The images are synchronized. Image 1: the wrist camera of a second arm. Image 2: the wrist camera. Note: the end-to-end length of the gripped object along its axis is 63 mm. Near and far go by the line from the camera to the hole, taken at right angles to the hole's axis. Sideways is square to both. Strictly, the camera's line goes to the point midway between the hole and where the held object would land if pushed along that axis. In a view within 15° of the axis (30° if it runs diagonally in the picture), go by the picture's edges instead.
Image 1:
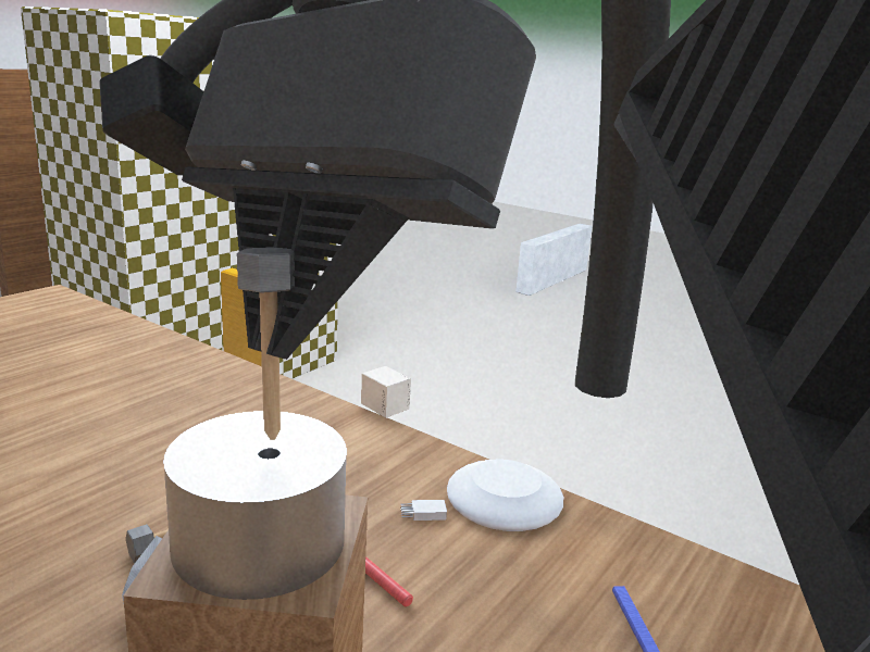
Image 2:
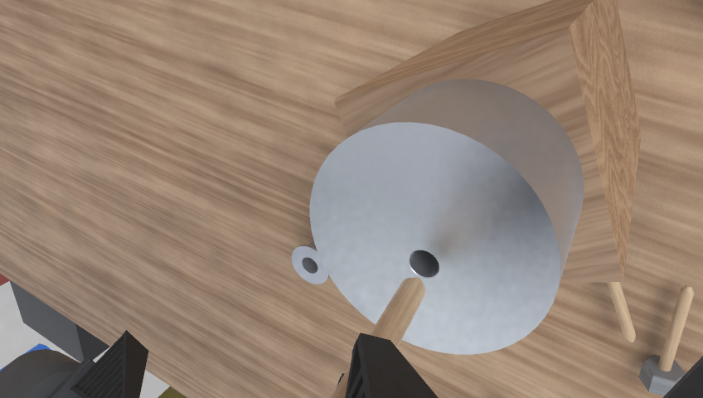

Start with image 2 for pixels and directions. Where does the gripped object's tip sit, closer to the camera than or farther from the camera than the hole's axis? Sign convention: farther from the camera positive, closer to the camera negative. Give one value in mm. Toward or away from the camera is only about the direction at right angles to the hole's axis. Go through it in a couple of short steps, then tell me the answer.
Image 2: tip at (417, 281), hole at (423, 264)
Image 1: tip at (272, 439), hole at (269, 453)
Let g be the gap along the axis, d the offset away from image 2's camera, and s the offset to the right in image 2
s ≈ 1.0 mm
In image 2 it looks 3.8 mm out along the axis: 0.65 g + 0.76 d - 0.01 s = 3.8
In image 1 it looks 4.6 mm out along the axis: 0.87 g - 0.45 d + 0.23 s = 4.6
Solving: g = 5.3 mm, d = 0.5 mm
Final answer: 0.5
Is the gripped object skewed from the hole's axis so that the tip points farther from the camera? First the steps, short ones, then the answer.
Tip at (417, 281)
20 mm back along its center line: (386, 335)
If it were straight, that would be at (377, 339)
The difference has a component of 8.7 px closer to the camera
At about 3.52 px/mm, that's 8.7 / 3.52 = 2.5 mm
Its rear end leans asin(2.5 / 20) = 7° that way, so its tip points farther from the camera
Final answer: yes
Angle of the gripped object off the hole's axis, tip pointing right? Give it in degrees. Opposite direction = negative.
-3
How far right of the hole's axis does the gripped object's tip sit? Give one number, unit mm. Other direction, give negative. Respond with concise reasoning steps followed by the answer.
Tip at (417, 281), hole at (423, 264)
Gap along the axis ≈ 5.3 mm
Pushed straight in, it lands at (426, 268)
Its miss has a component of 4.7 px right
Scale that way ≈ 4.47 px/mm
Offset = 4.7 / 4.47 = 1.1 mm
Final answer: 1.1
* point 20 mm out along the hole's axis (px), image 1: (268, 399)
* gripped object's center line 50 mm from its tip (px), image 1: (268, 290)
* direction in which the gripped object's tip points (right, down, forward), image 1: [-0.02, 0.98, 0.21]
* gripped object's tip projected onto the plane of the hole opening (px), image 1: (272, 453)
